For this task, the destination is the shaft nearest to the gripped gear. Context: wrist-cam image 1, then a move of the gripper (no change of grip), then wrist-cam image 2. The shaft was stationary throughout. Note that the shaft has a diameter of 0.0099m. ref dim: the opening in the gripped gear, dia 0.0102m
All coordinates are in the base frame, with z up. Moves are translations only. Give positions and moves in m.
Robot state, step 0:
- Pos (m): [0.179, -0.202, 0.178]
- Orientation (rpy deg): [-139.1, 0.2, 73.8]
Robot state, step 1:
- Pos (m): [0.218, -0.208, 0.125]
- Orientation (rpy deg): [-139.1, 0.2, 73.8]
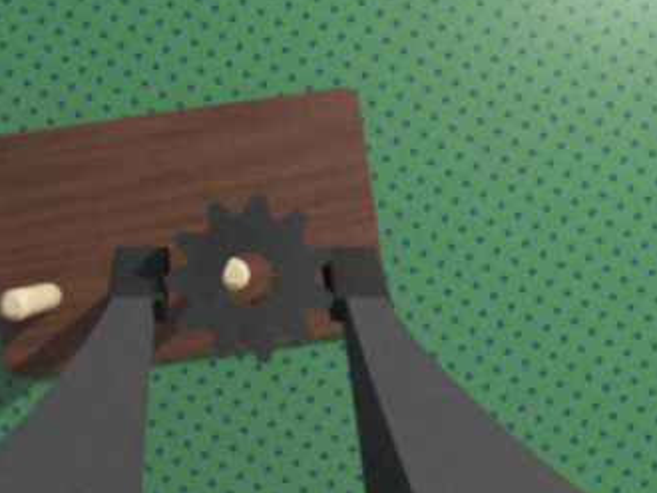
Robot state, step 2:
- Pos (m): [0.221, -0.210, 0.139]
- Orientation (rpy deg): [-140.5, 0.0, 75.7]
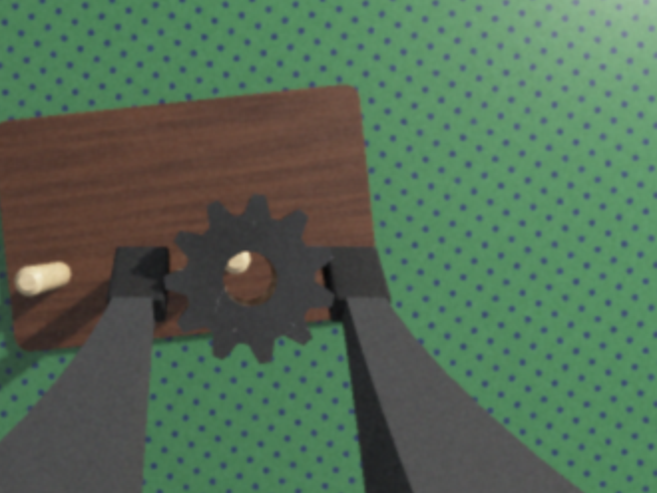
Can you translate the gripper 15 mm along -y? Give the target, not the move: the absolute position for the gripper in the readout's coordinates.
[0.221, -0.225, 0.139]
